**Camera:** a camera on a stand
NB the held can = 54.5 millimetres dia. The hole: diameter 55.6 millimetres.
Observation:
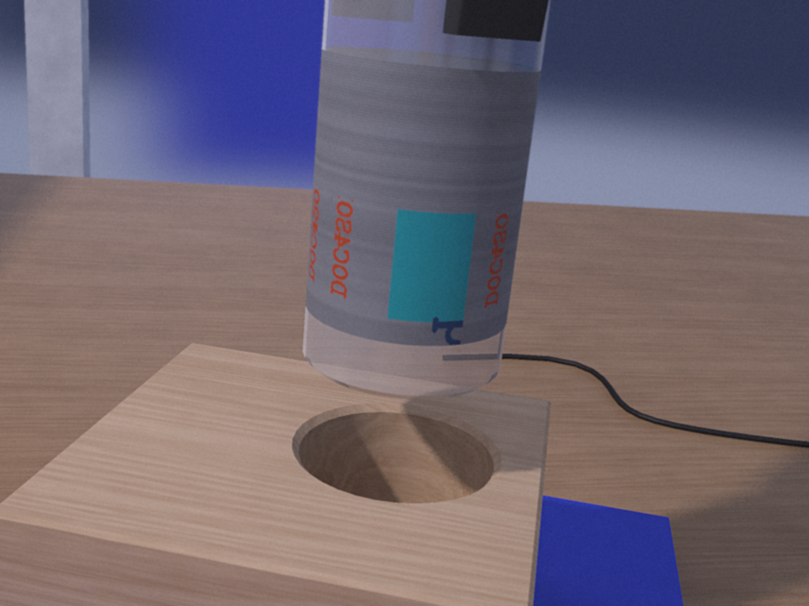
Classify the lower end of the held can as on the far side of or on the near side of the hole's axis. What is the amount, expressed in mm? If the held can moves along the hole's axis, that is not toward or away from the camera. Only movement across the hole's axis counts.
Far side, 1.6 mm
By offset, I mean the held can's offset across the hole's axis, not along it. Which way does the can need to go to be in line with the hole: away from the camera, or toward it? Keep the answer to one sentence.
It needs to go toward the camera.
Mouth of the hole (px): (397, 448)
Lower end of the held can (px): (401, 360)
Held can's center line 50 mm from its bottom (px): (419, 182)
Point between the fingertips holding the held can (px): (425, 27)
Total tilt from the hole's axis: 0.0 degrees
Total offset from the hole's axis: 2.2 mm
